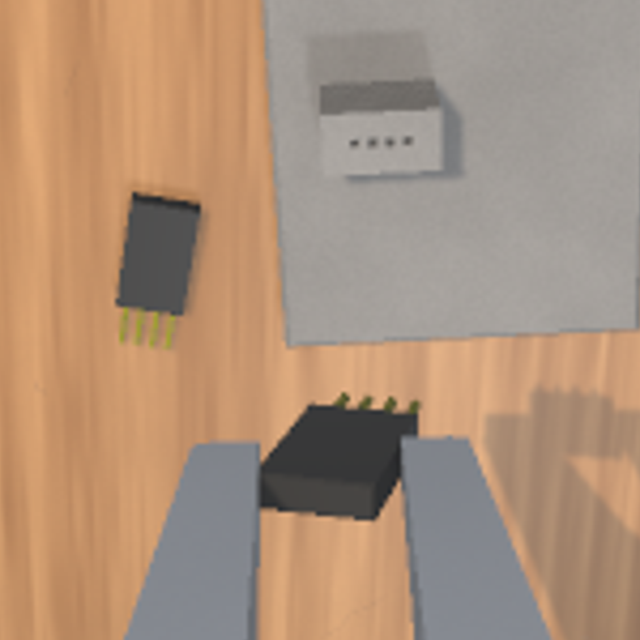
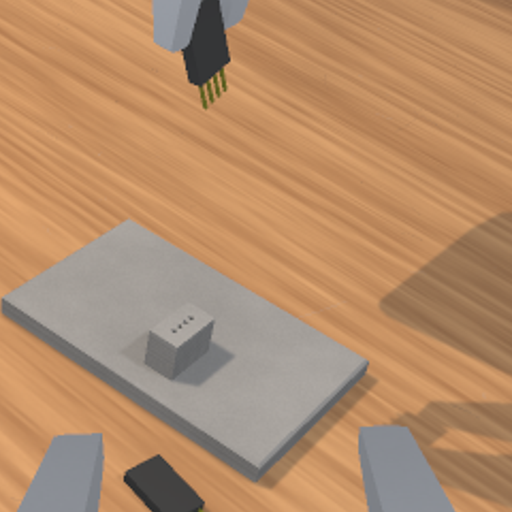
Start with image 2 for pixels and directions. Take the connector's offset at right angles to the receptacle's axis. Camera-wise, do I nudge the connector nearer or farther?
farther

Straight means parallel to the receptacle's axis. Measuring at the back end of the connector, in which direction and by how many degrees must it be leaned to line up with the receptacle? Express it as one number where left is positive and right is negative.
-18°

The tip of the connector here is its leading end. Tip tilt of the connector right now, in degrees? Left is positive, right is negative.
-18°

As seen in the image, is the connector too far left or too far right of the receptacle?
Too far left

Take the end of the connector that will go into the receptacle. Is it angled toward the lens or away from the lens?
Away from the lens
